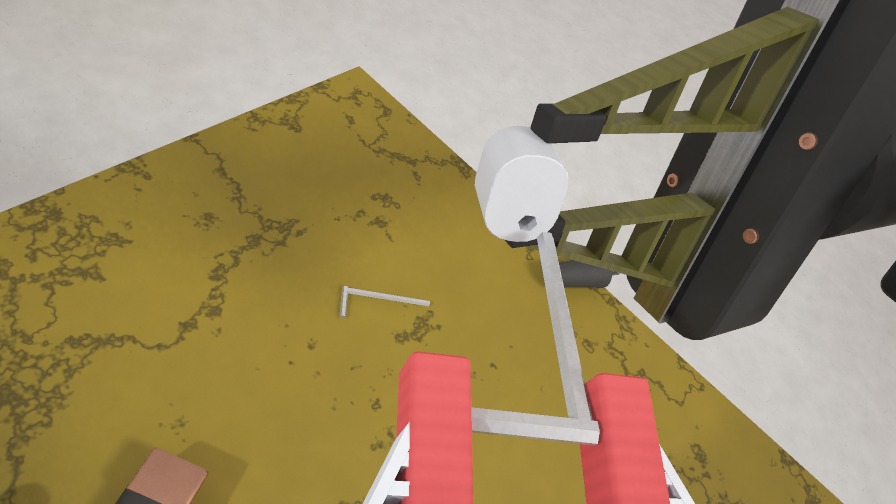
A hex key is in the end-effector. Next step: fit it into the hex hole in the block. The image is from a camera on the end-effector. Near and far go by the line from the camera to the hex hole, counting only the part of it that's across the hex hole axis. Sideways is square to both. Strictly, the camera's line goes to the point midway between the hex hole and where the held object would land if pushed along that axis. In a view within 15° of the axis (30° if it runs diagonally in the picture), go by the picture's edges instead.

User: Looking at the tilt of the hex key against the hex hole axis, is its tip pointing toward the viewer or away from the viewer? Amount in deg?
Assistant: 4° away

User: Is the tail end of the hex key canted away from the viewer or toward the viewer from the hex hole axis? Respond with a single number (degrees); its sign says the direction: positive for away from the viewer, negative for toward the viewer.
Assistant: -4

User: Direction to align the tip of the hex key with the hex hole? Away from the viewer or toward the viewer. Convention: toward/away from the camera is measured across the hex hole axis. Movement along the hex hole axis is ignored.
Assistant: Toward

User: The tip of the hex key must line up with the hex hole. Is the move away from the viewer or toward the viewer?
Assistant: Toward

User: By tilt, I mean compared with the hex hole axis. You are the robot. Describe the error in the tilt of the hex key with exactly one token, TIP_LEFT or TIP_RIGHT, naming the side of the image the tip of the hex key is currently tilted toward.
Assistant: TIP_RIGHT

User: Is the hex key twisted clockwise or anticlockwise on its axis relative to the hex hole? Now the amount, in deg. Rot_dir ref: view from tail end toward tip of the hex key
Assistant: 4° anticlockwise
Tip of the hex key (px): [545, 238]
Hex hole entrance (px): [527, 223]
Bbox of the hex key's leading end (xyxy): [536, 231, 553, 244]
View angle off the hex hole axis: 36°
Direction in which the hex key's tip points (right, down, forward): [0.02, -0.58, 0.82]
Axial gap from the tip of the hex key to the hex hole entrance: 3.8 mm
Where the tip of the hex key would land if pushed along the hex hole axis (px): [541, 229]
